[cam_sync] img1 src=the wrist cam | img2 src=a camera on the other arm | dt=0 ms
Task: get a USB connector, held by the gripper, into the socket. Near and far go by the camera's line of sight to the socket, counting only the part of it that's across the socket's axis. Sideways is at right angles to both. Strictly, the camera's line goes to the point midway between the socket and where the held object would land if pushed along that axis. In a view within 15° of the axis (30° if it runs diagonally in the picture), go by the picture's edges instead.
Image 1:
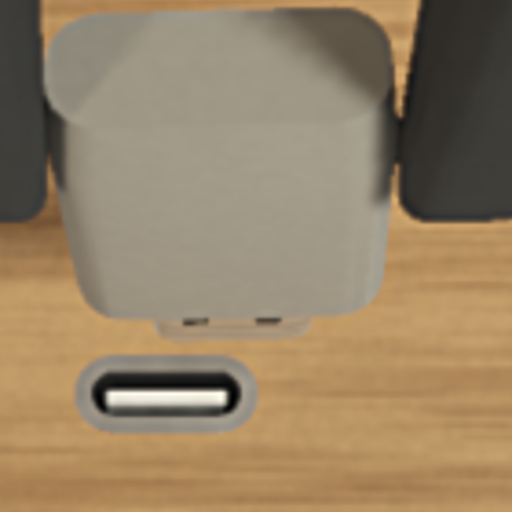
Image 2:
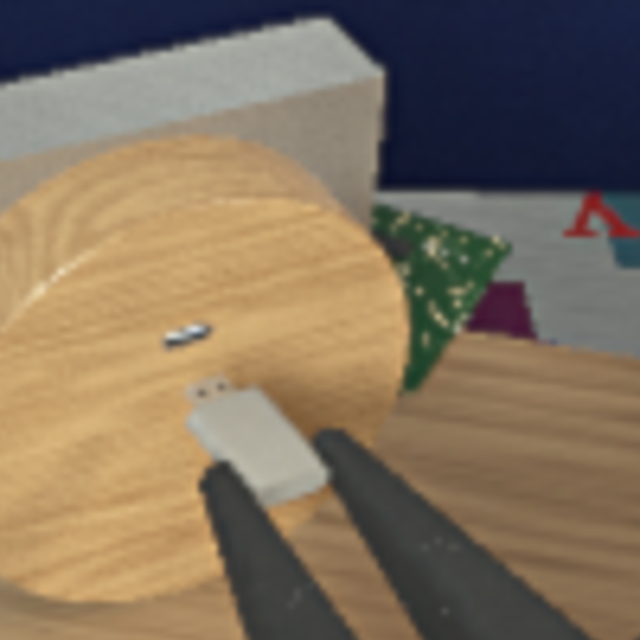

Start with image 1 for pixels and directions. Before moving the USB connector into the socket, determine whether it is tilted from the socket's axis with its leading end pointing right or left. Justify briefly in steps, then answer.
Leading end at (232, 318)
20 mm back along its center line: (223, 163)
If it were straight, that would be at (253, 162)
The difference has a component of 29.8 px left
At about 22.88 px/mm, that's 29.8 / 22.88 = 1.3 mm
Its back end leans asin(1.3 / 20) = 4° that way, so its leading end points right
Answer: Right

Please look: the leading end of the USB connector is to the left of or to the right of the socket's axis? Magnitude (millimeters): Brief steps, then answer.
Leading end at (232, 318), socket at (166, 393)
Gap along the axis ≈ 13.7 mm
Pushed straight in, it lands at (221, 401)
Its miss has a component of 55.9 px right
Scale that way ≈ 17.63 px/mm
Offset = 55.9 / 17.63 = 3.2 mm
Answer: 3.2 mm right

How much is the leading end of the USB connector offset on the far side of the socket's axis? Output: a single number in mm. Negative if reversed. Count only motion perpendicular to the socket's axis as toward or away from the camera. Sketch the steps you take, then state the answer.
Image 1: leading end at (232, 318), socket at (166, 393)
Image 2: leading end at (203, 384), socket at (186, 336)
Let g be the gap along the axis, d the offset away from image 1's camera, and s the offset to the right in image 1
s ≈ 3.2 mm
In image 1 it looks 4.1 mm out along the axis: 0.31 g + 0.95 d - 0.03 s = 4.1
In image 2 it looks 8.4 mm out along the axis: 0.71 g + 0.58 d - 0.39 s = 8.4
Solving: g = 13.6 mm, d = 0.0 mm
Answer: 0.0

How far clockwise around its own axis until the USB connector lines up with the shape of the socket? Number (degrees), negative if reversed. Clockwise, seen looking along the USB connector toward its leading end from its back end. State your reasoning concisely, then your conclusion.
Across its leading end, its midline runs from (153, 320) to (312, 317)
Matched to the socket, that would run from (153, 320) to (312, 317)
So it's rolled about 0°
Answer: 0

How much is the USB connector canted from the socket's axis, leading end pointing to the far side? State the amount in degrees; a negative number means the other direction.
0
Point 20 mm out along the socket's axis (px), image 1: (174, 265)
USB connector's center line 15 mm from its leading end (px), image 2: (246, 435)
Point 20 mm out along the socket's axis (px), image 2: (235, 403)
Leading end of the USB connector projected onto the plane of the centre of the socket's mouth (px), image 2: (171, 338)
